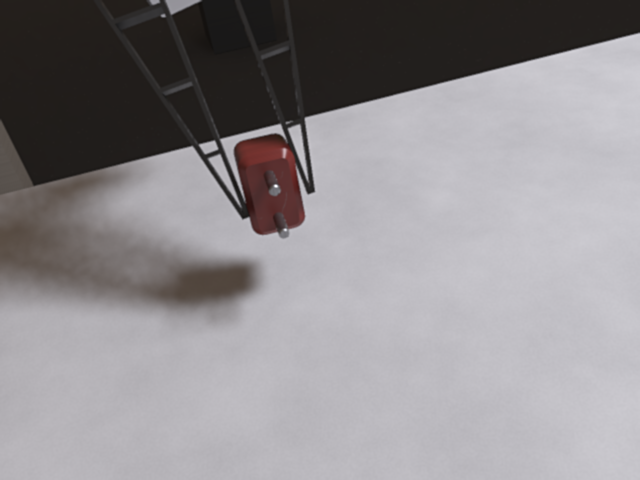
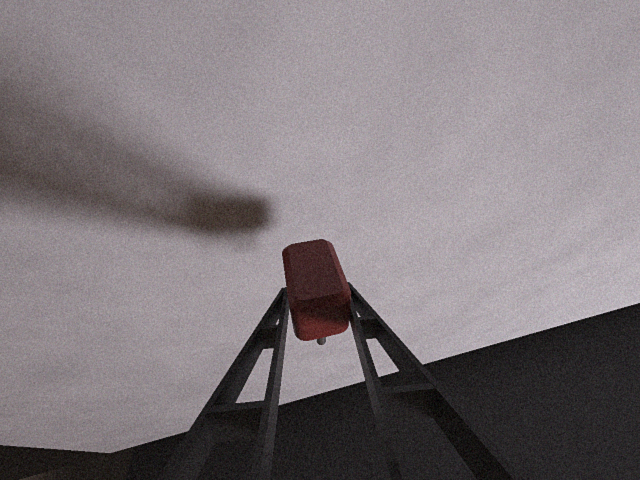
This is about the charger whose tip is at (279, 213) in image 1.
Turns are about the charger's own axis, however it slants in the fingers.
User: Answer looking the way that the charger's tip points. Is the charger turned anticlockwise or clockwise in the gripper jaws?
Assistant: Anticlockwise
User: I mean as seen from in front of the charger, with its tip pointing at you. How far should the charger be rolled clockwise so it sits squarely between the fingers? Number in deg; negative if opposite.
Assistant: -8
